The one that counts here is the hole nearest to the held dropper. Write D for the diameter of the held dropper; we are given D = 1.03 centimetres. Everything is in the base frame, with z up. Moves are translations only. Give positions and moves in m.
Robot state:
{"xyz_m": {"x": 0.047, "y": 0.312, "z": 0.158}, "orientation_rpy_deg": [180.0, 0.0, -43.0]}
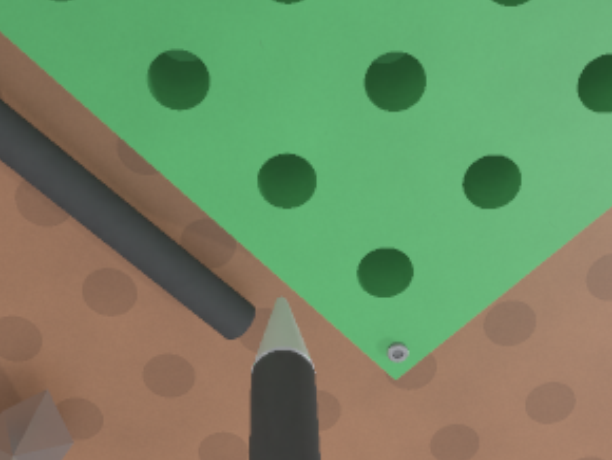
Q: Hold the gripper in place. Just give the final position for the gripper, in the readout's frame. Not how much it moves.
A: {"x": 0.047, "y": 0.312, "z": 0.158}
